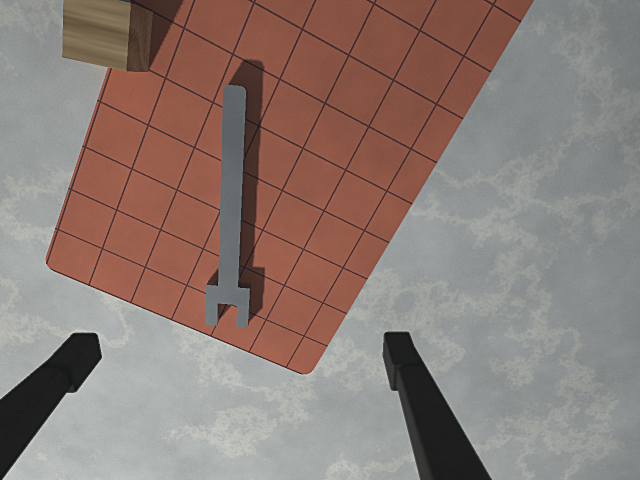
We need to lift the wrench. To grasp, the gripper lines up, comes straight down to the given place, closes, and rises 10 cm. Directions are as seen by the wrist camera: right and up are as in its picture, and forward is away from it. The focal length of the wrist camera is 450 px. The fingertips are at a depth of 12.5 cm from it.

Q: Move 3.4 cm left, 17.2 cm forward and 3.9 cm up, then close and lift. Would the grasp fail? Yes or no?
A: No
